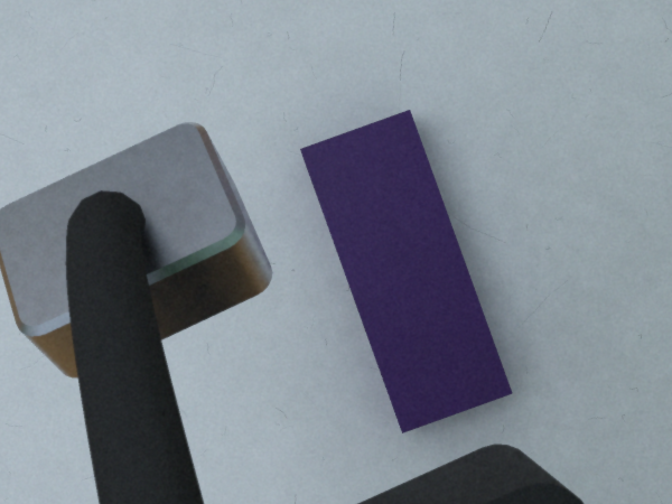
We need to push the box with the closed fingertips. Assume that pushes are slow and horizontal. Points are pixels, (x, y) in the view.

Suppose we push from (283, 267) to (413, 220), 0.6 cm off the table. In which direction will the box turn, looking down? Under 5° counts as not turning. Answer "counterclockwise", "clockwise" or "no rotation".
clockwise
